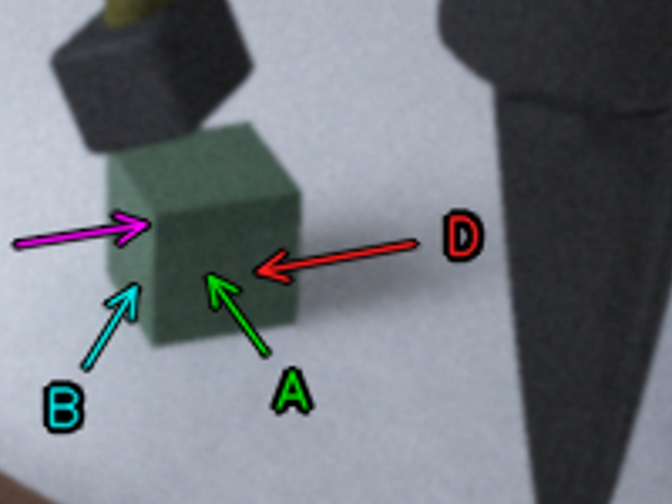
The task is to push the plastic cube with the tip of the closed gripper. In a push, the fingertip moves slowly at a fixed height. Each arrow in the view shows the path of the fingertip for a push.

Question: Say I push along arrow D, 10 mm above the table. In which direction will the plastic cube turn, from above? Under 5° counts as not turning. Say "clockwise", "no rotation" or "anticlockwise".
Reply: clockwise
